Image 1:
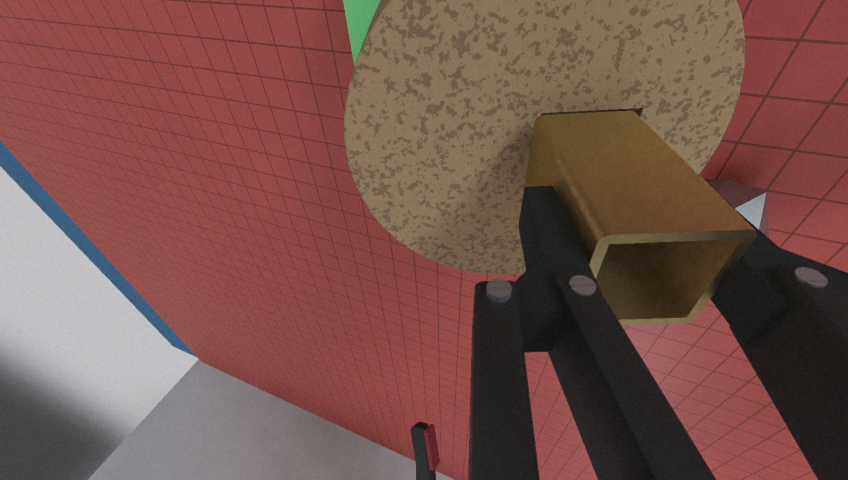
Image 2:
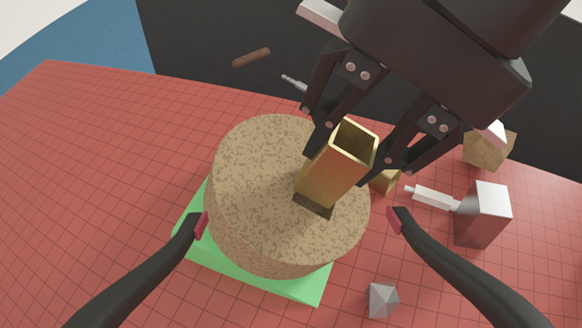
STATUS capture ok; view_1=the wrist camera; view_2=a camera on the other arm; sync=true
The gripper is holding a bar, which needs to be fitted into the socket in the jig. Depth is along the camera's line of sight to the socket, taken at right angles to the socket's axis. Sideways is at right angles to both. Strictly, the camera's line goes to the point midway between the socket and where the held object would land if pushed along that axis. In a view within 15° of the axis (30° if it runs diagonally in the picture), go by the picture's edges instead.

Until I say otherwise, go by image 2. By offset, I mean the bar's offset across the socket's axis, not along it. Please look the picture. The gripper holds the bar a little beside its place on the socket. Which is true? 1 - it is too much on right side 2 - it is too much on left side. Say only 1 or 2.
2
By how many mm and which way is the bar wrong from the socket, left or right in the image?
5.1 mm left
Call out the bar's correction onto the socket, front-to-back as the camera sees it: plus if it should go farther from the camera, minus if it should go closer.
-1.8 mm
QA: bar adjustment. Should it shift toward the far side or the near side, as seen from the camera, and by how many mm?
Near side, 1.8 mm
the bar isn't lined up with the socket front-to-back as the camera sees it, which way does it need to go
forward, toward the camera
